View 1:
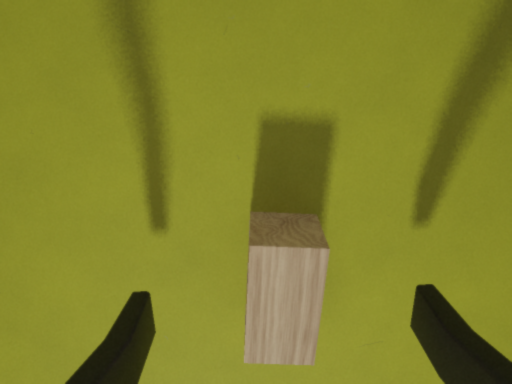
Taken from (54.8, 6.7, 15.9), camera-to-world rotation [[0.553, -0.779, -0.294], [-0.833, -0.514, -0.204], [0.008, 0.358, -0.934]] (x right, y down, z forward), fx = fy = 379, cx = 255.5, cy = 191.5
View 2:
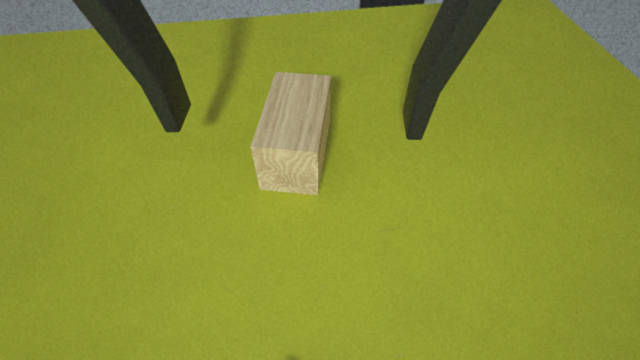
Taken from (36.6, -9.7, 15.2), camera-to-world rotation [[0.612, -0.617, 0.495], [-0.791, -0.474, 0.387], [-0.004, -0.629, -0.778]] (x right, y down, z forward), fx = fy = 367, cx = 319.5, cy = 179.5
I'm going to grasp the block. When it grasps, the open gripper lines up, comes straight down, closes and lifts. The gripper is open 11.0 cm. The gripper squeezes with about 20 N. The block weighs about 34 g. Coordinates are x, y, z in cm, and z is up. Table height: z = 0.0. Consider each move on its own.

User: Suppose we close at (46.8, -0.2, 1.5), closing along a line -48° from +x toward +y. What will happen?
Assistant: It's held firmly, and lifts cleanly.

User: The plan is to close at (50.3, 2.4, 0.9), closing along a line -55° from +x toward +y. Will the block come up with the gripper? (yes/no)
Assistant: no

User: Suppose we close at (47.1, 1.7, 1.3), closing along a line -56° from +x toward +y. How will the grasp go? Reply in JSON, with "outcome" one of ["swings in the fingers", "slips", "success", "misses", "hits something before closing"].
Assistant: {"outcome": "success"}
